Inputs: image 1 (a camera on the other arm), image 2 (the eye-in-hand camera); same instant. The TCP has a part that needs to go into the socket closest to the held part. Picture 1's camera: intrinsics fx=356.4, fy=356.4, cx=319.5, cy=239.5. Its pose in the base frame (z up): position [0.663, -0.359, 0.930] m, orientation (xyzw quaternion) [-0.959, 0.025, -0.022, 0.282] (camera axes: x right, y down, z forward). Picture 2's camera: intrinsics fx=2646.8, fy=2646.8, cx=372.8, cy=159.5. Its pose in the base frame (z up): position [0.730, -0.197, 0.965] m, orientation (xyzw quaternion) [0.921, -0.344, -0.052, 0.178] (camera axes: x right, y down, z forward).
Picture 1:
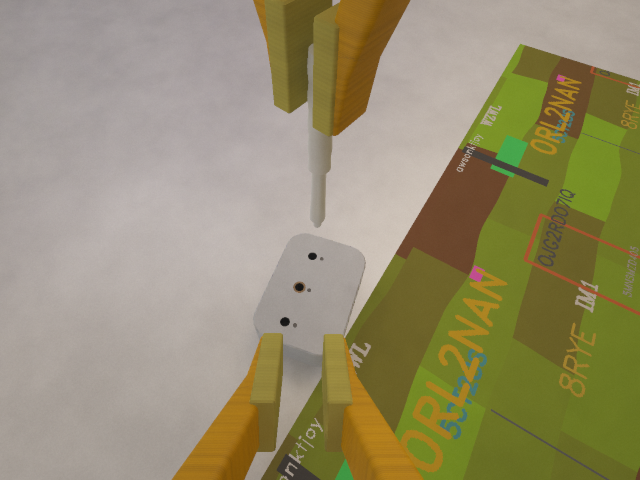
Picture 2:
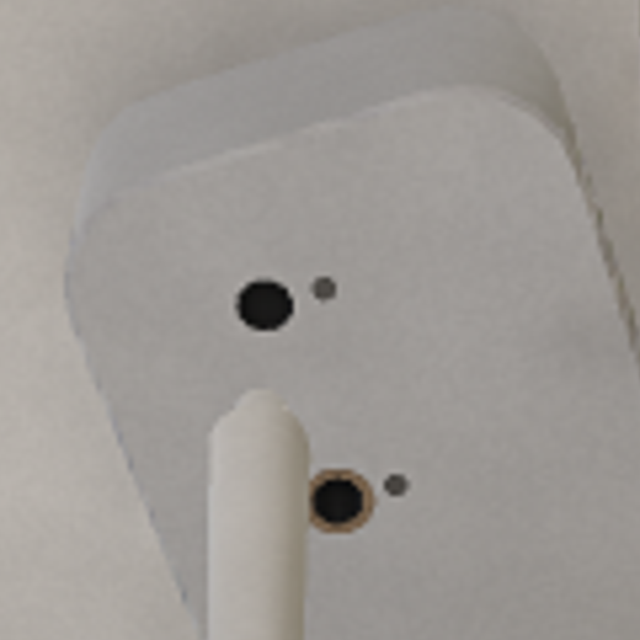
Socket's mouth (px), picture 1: (312, 256)
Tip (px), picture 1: (317, 224)
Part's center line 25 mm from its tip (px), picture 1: (318, 190)
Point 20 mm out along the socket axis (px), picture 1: (312, 235)
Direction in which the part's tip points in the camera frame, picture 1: [-0.03, 0.54, 0.84]
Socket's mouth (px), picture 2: (264, 305)
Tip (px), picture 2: (261, 411)
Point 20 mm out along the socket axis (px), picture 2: (261, 415)
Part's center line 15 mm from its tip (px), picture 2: (258, 511)
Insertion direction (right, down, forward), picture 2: [-0.03, -0.36, 0.93]
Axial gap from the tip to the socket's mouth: 25.7 mm
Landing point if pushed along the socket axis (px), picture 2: (265, 270)
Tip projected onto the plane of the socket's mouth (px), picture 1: (316, 252)

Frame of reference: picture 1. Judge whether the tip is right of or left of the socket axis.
Right

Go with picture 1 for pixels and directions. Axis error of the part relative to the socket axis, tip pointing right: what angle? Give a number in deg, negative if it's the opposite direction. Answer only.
0

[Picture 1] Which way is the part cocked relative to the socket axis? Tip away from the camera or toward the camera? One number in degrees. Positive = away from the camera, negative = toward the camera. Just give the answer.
0

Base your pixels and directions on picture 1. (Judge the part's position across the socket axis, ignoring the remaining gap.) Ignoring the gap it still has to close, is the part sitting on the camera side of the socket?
No

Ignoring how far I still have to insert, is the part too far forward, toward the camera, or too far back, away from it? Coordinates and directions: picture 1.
It's too far back.
